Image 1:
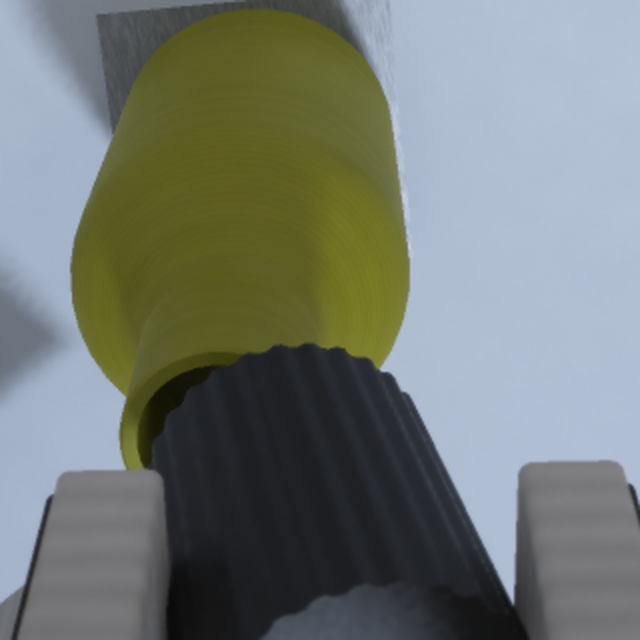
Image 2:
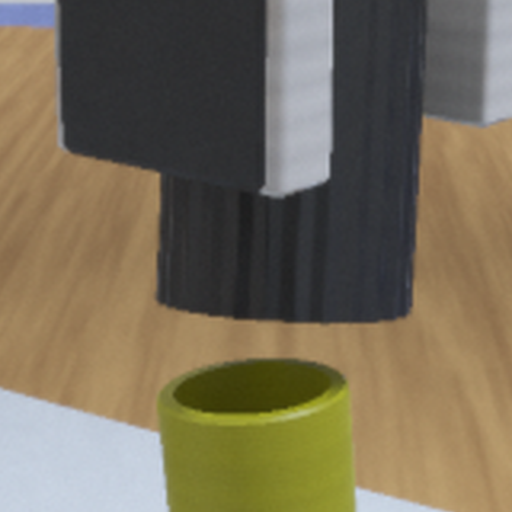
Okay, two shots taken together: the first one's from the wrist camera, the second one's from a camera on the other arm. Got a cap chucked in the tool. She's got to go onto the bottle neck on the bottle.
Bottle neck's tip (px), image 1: [220, 440]
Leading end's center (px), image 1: [288, 474]
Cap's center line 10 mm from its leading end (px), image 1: [312, 551]
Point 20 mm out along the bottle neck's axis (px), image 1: [200, 596]
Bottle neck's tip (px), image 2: [252, 387]
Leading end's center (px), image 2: [283, 306]
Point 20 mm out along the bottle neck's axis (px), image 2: [233, 170]
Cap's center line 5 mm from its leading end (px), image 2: [286, 252]
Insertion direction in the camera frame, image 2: [0.09, 0.95, 0.29]
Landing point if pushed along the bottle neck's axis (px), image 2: [288, 366]
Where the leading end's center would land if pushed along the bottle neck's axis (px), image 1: [290, 434]
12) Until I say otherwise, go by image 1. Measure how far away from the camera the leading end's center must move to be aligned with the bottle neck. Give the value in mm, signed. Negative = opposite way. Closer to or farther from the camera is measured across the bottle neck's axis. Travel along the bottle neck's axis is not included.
1.1
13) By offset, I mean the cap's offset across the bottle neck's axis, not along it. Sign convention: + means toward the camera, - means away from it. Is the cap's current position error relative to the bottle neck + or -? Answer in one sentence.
The error is +.
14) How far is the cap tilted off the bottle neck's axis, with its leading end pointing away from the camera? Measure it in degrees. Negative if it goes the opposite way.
1
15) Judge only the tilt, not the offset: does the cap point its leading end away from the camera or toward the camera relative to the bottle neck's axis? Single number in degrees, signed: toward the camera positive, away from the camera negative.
-1
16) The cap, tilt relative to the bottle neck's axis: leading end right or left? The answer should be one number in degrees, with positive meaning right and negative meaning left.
-12
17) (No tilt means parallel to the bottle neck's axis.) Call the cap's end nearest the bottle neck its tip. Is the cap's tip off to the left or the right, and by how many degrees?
The left, 12°
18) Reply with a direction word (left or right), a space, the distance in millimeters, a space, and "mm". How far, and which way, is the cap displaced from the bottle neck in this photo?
right 6.0 mm
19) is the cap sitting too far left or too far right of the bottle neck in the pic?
too far right
